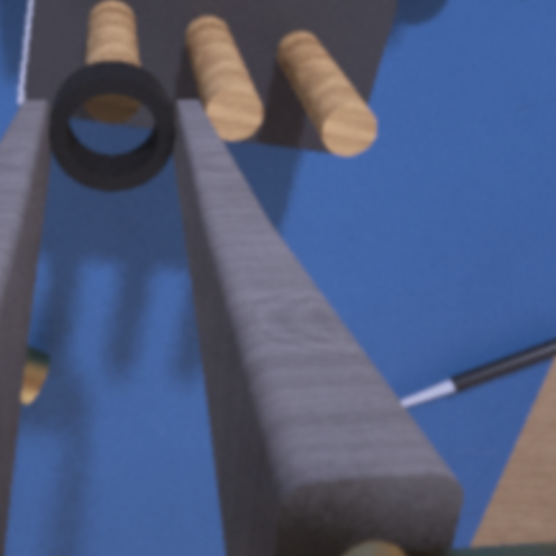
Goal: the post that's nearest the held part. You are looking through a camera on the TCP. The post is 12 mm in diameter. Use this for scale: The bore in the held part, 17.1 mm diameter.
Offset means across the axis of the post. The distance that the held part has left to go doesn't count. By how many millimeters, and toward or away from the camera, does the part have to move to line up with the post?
1.8 mm toward the camera.
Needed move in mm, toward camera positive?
1.8 mm
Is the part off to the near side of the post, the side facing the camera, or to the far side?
far
